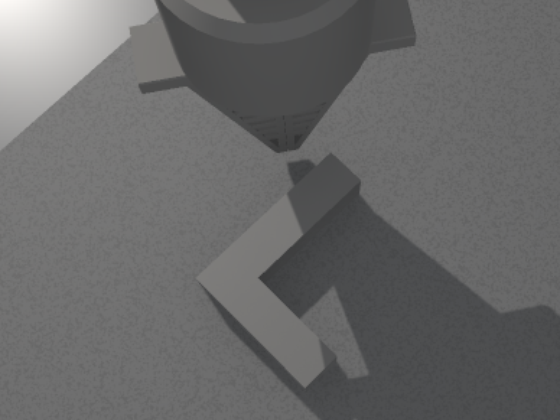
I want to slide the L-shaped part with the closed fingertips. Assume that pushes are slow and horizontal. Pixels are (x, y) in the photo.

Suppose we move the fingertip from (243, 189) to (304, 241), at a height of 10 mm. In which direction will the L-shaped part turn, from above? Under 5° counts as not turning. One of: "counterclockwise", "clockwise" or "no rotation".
clockwise
